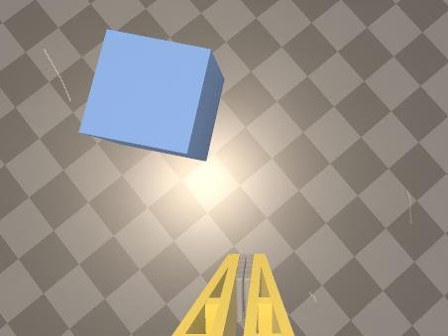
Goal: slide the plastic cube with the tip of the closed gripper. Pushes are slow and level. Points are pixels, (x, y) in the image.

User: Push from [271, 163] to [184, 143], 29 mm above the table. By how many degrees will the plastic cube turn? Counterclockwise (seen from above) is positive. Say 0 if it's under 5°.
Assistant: -19
